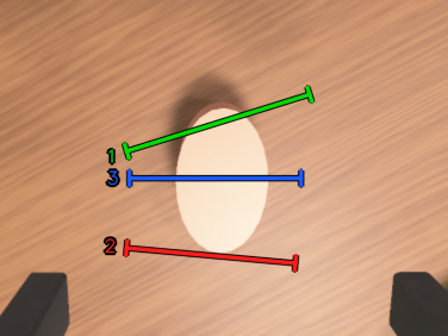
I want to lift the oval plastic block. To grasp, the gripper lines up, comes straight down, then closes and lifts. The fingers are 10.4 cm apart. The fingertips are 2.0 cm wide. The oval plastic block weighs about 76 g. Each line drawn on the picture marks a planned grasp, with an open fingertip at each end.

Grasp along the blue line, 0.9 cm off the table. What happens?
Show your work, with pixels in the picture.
Open fingertips: (129, 178) and (301, 178)
Way in: clear.
The fingers overlap it by 1.5 cm from their tips.
Width at the pads: 5.2 cm
Once gripped, the pads press on it head-on.
Weight: about 76 g
Center of mass: (220, 176), 0.3 cm horizontally from the middle of where it's gripped
The pads can hold that.
Answer: It's held firmly, and lifts cleanly.
